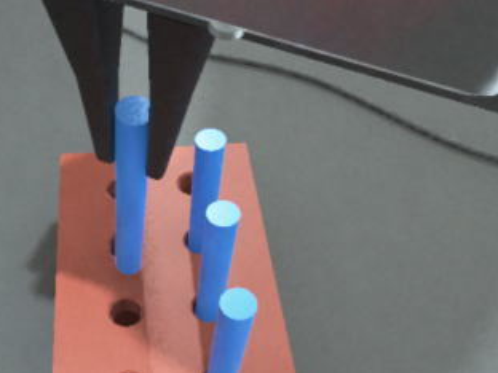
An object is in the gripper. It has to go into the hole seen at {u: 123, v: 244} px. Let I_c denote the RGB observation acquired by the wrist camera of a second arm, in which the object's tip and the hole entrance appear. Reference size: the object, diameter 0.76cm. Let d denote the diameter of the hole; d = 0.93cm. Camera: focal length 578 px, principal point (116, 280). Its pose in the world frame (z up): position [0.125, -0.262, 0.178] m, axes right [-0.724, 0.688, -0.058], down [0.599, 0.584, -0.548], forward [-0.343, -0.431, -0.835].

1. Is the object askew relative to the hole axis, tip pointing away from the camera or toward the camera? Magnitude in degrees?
Away, 8 degrees
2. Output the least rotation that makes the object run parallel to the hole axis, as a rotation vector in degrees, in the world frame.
[8, -3, 0]
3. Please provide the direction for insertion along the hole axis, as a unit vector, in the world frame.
[0.00, 0.00, -1.00]
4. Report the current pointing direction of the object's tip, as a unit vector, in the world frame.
[-0.06, -0.14, -0.99]
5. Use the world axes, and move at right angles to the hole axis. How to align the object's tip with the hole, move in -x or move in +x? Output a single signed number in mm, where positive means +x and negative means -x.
-4.5
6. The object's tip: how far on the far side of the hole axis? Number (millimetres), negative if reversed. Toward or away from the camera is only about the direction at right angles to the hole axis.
-8.5
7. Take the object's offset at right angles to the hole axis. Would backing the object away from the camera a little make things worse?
No
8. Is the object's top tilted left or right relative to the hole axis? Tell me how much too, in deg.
Right, 3 degrees
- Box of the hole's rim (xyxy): [108, 233, 137, 256]
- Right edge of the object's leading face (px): (141, 262)
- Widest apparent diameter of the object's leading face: 25 px
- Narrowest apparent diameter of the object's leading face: 22 px
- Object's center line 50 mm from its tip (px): (132, 163)
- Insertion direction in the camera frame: [0.06, 0.55, 0.83]
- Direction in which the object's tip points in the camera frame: [0.00, 0.42, 0.91]
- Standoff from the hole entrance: 1.8 mm
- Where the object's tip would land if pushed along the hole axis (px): (128, 266)
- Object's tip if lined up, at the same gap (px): (122, 241)
